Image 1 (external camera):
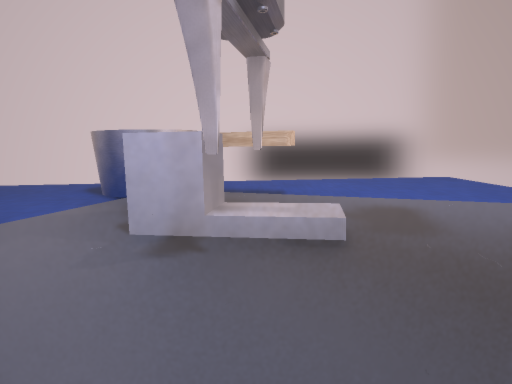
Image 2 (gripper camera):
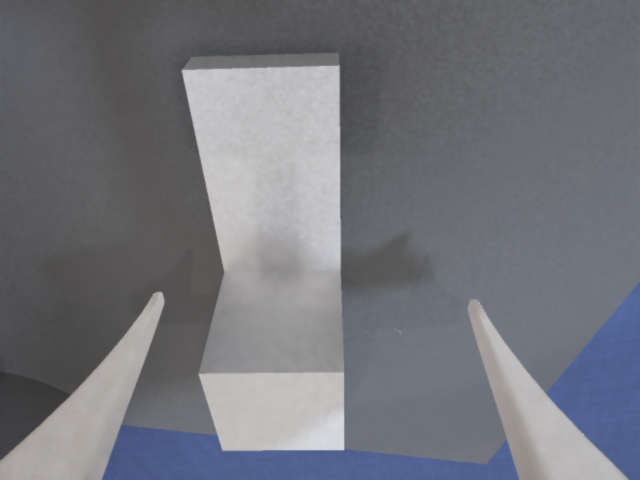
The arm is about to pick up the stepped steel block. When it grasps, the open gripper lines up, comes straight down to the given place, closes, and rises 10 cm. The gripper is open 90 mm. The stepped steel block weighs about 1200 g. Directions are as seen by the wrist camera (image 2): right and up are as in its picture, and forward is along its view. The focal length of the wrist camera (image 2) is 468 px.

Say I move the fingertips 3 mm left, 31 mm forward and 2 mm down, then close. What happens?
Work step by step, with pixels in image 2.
Open fingertips: (184, 291) and (434, 296)
Their height above the table: 23 mm
Way in: clear.
The fingers overlap it by 35 mm from their tips.
Width at the pads: 43 mm
Once gripped, the pads press on it head-on.
Weight: about 1200 g
Center of mass: (281, 305), 7 mm horizontally from the middle of where it's gripped
The pads can hold that.
Answer: It's held firmly, and lifts cleanly.
